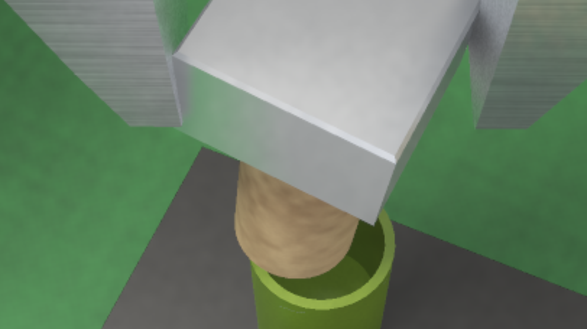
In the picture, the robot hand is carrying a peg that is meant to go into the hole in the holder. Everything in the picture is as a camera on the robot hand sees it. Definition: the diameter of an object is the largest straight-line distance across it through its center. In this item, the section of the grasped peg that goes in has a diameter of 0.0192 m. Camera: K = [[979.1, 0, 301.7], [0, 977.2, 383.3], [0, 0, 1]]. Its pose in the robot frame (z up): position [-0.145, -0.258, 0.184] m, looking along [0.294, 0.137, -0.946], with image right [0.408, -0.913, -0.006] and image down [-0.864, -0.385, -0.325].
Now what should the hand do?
Swing the peg's top 7° left, pivoting on its tip. Shift the peg 4.6 mm right and 1.5 mm toward the camera. Then push it straight in.

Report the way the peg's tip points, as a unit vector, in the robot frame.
[-0.06, 0.10, -0.99]

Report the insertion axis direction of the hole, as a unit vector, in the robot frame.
[0.00, 0.00, -1.00]

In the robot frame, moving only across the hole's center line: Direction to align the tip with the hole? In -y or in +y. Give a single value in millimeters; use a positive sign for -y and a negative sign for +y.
4.8

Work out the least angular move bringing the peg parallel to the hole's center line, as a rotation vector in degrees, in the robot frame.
[-6, -3, 0]

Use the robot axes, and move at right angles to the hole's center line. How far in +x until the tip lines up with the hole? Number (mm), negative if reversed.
0.5
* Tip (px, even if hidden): (293, 230)
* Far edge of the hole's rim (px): (321, 186)
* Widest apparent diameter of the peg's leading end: 93 px
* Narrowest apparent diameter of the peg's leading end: 82 px
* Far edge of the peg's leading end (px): (293, 189)
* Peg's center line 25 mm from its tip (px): (311, 143)
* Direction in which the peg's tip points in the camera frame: [-0.11, 0.33, 0.94]
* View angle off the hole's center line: 27°
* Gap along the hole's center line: 1.0 mm
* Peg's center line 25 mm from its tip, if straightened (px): (290, 145)
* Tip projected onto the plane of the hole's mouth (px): (293, 233)
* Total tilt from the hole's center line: 7°
